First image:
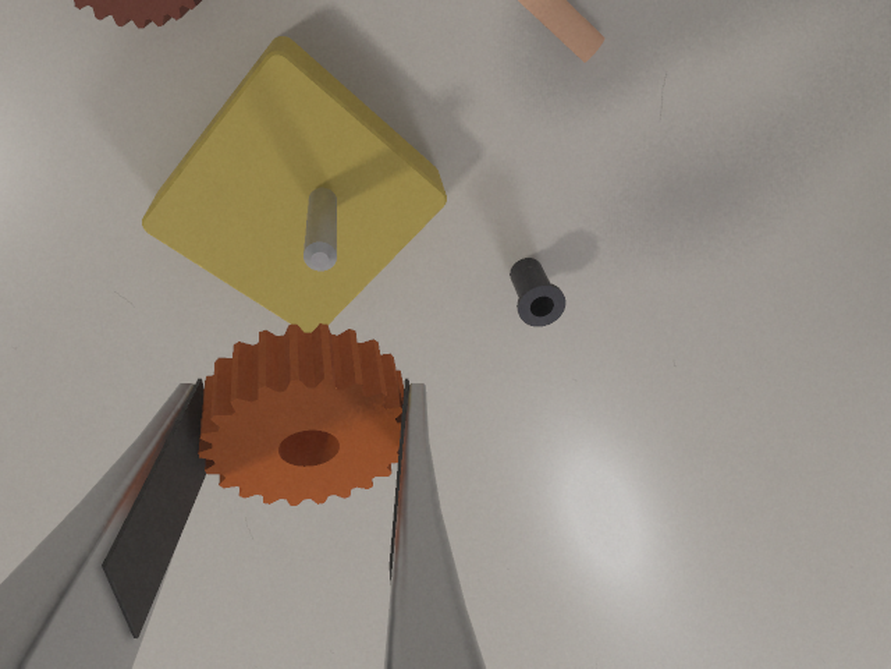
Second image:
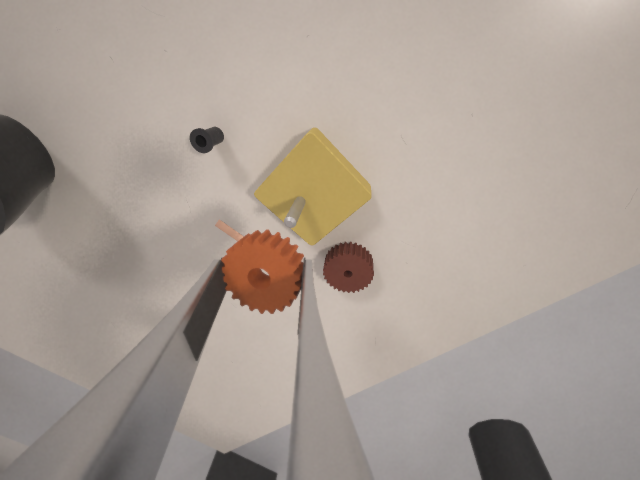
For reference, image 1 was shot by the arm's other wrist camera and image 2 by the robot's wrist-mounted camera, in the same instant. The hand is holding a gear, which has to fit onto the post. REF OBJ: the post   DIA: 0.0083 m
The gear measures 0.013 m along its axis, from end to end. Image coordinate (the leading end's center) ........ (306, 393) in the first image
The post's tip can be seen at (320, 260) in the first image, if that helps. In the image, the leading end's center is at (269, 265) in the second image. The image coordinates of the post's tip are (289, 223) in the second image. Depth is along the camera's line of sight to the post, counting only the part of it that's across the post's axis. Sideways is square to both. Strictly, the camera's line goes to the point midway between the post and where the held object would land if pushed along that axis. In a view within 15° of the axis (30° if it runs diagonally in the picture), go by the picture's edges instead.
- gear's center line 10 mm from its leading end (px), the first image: (308, 435)
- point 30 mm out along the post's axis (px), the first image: (316, 327)
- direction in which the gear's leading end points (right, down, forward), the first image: [-0.19, -0.70, 0.69]
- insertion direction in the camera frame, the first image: [-0.13, -0.57, 0.81]
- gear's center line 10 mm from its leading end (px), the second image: (261, 275)
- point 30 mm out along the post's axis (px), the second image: (276, 249)
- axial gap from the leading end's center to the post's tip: 4.84 cm
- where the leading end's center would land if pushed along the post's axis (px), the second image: (291, 220)
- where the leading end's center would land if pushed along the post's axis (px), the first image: (314, 270)

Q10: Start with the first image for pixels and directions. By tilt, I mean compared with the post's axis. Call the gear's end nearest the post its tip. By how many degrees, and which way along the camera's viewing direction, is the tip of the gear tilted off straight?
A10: 9° toward the camera

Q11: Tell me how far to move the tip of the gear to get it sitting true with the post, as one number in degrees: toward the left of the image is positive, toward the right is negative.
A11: -5°

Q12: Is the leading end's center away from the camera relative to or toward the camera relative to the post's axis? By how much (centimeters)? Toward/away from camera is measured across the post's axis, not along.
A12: away, 0.29 cm

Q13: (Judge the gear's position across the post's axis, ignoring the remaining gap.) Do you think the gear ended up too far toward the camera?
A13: No

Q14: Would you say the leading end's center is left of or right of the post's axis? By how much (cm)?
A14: left, 0.13 cm

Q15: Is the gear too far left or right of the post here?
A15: left
